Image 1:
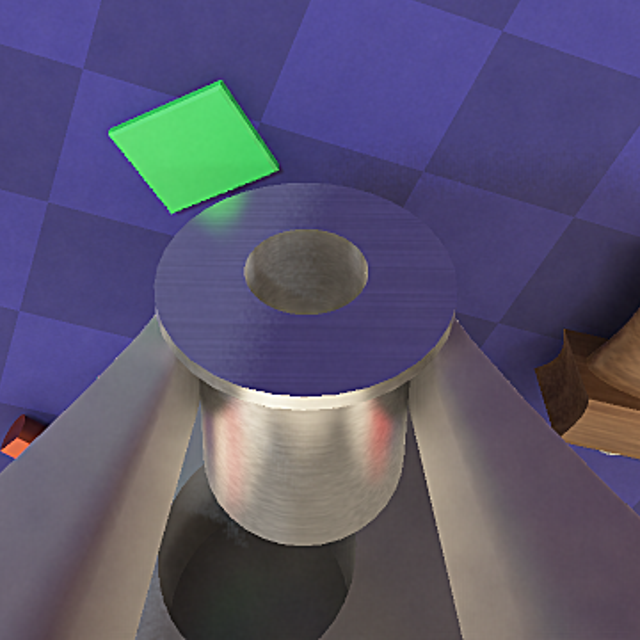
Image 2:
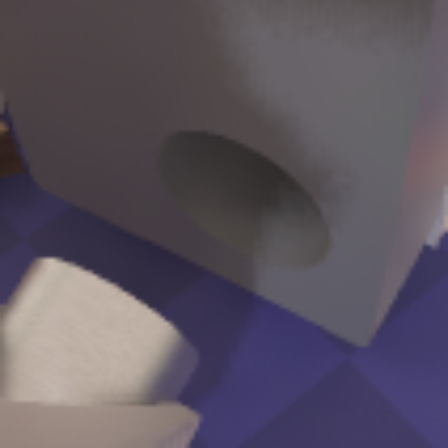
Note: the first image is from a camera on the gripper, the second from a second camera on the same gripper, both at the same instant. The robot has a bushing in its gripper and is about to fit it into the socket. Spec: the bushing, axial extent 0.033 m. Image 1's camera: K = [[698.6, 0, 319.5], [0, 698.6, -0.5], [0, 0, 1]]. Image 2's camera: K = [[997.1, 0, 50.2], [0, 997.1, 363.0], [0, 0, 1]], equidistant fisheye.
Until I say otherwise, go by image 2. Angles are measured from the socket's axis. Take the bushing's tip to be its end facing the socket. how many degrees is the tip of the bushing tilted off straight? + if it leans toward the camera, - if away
+7°
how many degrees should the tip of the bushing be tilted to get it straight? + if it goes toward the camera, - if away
-7°
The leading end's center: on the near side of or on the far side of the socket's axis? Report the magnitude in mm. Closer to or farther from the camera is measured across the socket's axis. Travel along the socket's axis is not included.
far side, 3 mm
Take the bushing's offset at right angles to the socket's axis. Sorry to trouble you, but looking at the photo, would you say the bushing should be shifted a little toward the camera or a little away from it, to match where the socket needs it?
toward
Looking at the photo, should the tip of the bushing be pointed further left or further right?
It should be pointed further right.
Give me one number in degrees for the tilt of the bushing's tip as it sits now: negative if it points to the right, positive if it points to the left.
+3°
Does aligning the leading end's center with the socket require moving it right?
yes
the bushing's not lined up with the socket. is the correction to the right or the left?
to the right
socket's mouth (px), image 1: (258,541)
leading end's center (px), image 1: (304,440)
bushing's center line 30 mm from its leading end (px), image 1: (306,286)
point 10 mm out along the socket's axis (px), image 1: (257,508)
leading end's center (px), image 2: (115,312)
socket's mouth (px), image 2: (241,202)
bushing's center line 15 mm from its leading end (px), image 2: (67,390)
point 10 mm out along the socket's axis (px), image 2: (211,247)
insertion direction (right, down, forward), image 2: [0.56, -0.79, 0.25]
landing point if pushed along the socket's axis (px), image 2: (202,187)
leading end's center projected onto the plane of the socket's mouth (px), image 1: (302,536)
